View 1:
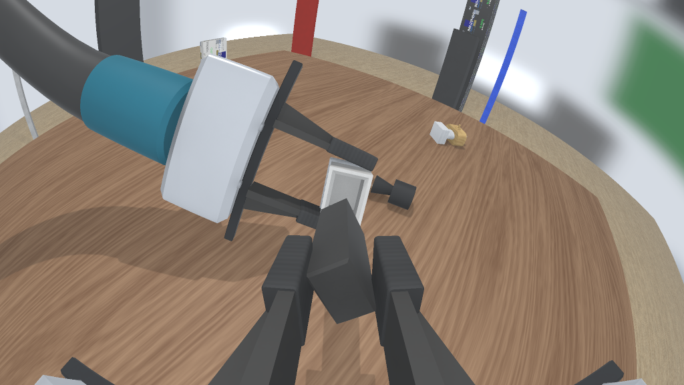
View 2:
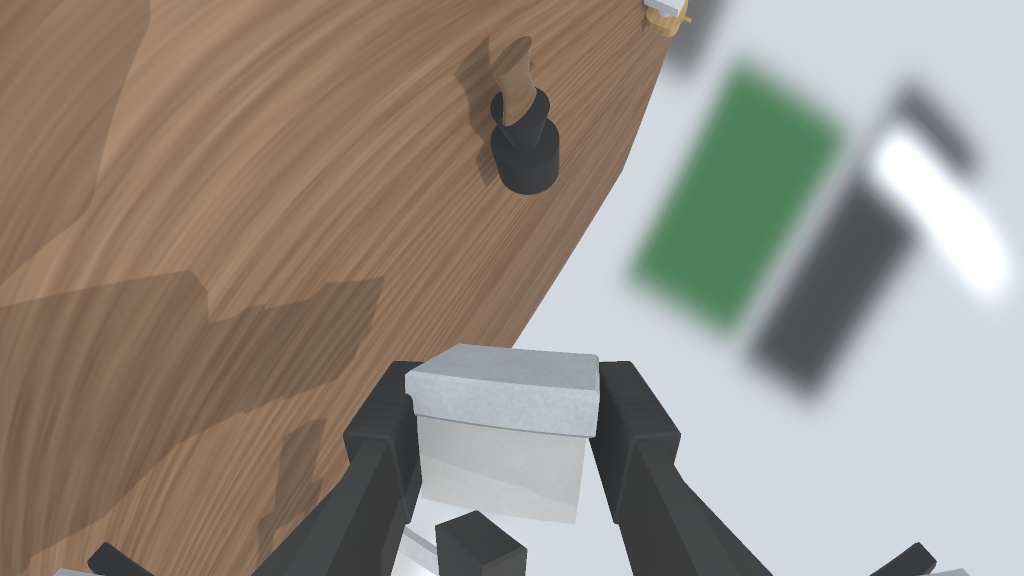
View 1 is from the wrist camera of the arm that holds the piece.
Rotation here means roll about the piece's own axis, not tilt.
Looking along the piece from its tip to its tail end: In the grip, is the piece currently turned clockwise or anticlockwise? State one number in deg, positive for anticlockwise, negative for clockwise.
-25.3

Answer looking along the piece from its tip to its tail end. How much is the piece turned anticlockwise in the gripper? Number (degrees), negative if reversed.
-25.3

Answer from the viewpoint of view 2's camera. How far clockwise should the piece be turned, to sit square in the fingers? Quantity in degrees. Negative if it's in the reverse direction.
-25.3

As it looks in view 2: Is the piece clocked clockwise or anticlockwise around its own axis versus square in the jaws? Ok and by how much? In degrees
clockwise, 25.3 deg
